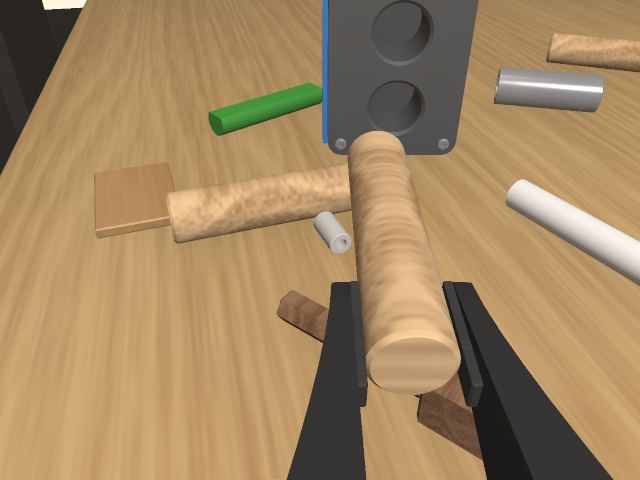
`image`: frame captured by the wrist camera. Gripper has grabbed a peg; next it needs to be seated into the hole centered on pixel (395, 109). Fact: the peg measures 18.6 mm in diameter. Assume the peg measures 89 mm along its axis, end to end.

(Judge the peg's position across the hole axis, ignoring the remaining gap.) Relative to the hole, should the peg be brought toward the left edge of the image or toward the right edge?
It should be brought toward the right edge.
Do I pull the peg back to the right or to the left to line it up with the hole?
right
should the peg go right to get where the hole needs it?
yes
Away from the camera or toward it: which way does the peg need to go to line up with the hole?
away
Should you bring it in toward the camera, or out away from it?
Out away from it
